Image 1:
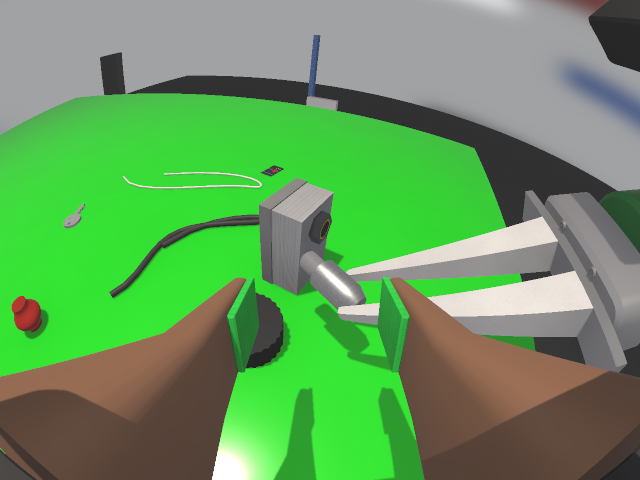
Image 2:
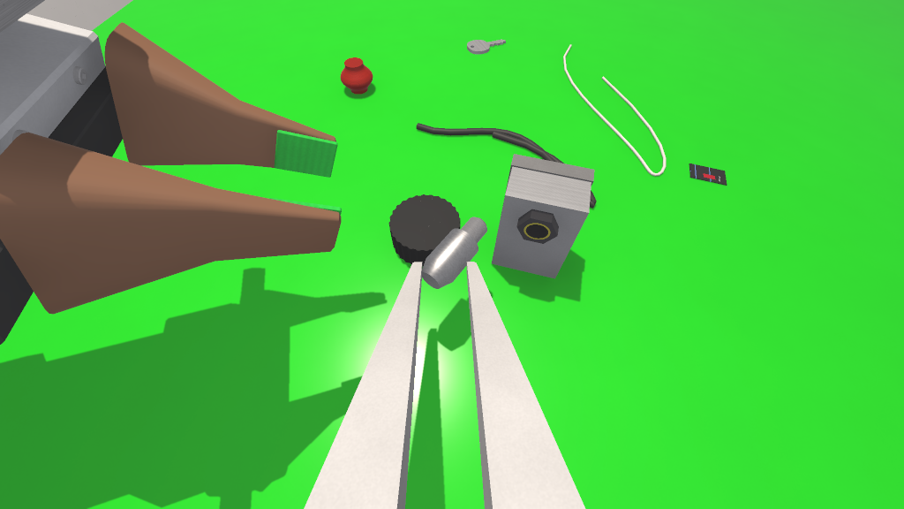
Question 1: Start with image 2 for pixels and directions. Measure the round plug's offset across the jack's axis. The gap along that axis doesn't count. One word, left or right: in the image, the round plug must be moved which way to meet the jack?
right
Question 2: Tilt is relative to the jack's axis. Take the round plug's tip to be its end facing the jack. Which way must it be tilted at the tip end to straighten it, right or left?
left
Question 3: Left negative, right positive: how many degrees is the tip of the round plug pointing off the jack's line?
21°
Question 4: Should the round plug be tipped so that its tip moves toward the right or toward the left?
Its tip should move toward the left.
